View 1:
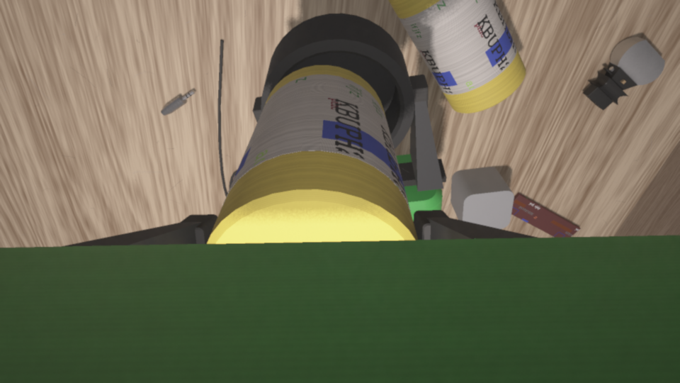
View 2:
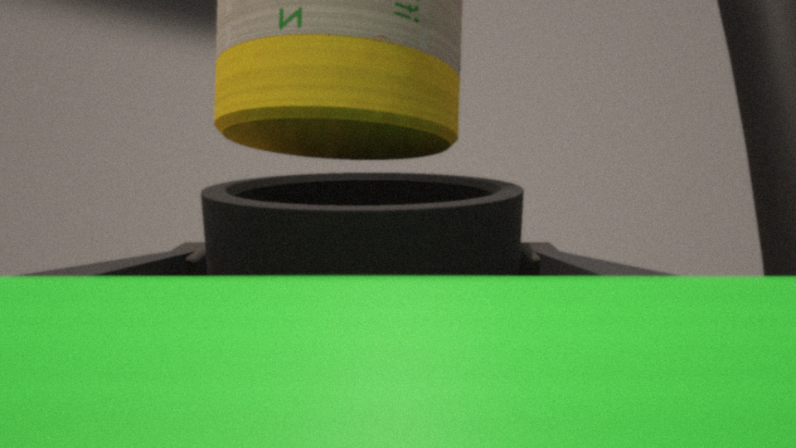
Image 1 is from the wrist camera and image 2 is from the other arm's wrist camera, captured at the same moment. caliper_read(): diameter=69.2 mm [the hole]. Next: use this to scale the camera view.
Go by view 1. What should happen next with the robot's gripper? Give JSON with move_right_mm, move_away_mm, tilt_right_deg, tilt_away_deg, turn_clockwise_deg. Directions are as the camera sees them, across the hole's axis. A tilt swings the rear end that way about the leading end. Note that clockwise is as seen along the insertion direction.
{"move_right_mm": 7.3, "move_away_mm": 0.3, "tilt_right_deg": 0, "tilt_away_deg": 11, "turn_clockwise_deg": 0}
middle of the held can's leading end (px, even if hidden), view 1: [324, 125]
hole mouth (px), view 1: [337, 114]
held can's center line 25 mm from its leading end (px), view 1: [322, 147]
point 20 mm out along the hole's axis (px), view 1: [338, 136]
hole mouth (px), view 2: [366, 185]
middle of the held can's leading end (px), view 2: [340, 144]
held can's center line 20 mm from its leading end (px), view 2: [342, 71]
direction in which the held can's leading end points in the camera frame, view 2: [-0.03, 1.00, 0.00]
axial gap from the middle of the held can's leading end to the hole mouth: 11.1 mm
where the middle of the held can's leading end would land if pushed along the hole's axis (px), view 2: [341, 184]
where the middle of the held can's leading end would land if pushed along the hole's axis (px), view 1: [324, 113]
